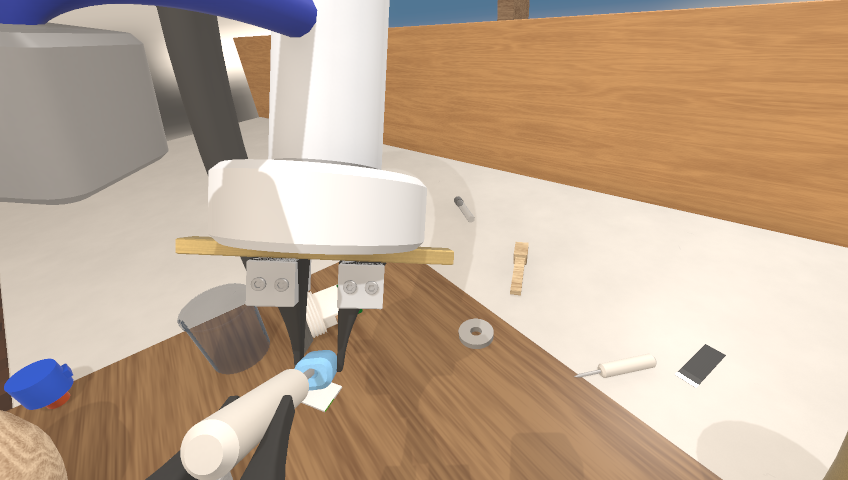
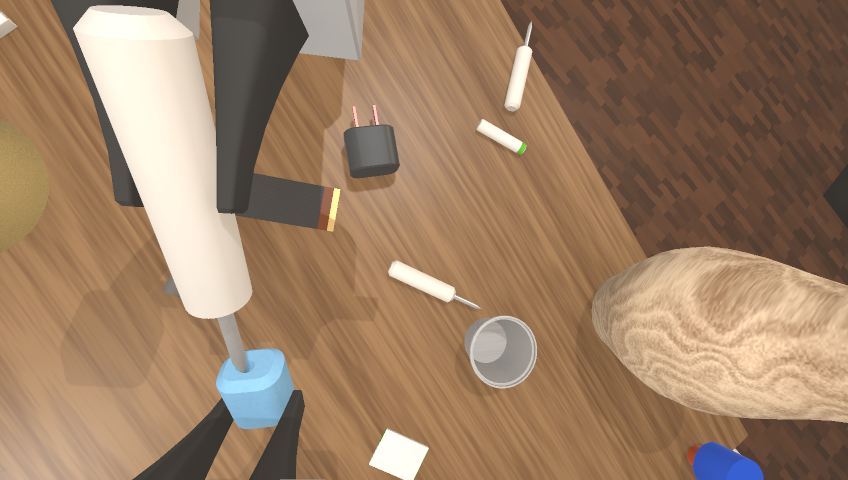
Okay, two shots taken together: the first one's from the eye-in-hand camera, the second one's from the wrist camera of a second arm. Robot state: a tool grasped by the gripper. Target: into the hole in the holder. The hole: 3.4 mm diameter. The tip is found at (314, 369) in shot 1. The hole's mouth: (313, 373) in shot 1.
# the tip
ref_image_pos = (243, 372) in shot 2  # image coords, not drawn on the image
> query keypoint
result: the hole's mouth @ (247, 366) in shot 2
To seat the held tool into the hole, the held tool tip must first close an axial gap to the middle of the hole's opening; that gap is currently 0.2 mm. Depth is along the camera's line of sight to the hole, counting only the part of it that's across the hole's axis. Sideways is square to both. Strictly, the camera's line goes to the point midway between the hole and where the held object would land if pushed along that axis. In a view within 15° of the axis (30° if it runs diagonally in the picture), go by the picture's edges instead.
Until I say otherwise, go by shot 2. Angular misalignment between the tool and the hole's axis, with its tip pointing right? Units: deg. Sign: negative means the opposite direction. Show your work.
Tip at (243, 372)
50 mm back along its center line: (179, 168)
If it were straight, that would be at (150, 162)
The difference has a component of 24.6 px right
At about 8.15 px/mm, that's 24.6 / 8.15 = 3.0 mm
Its tail end leans asin(3.0 / 50) = 3° that way, so its tip points left
Answer: -3

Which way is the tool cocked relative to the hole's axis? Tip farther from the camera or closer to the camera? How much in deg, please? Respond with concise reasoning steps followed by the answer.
If it were straight, the tool would be seen about 42° from end-on
It's seen about 38° from end-on
Its tail end leans 42 - 38 = 4° closer to the camera, so its tip points farther from the camera
Answer: 4 deg farther

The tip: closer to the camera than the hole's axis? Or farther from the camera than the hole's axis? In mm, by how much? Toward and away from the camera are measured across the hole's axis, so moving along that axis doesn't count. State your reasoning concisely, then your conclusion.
Shot 2: tip at (243, 372), hole at (247, 366)
Shot 1: tip at (314, 369), hole at (313, 373)
Let g be the gap along the axis, d the offset away from shot 2's camera, and s the offset to the right in shot 2
s ≈ -1.1 mm
In shot 2 it looks -0.7 mm out along the axis: 0.67 g + 0.74 d + 0.01 s = -0.7
In shot 1 it looks -0.7 mm across the axis (right is positive): 0.96 d - 0.3 s = -0.7
Solving: g = 0.2 mm, d = -1.1 mm
Answer: 1.1 mm closer

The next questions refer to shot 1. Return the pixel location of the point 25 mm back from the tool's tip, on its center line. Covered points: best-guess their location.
(290, 388)

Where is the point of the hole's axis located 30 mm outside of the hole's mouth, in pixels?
(292, 401)

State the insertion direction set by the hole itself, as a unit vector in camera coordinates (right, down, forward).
[-0.11, 0.09, 0.99]

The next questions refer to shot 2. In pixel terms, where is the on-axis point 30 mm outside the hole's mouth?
(203, 264)

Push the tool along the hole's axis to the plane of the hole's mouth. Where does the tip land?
(243, 372)

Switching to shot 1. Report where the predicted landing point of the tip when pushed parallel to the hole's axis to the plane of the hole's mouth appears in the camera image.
(314, 369)

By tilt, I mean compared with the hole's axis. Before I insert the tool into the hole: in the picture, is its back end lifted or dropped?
Lifted
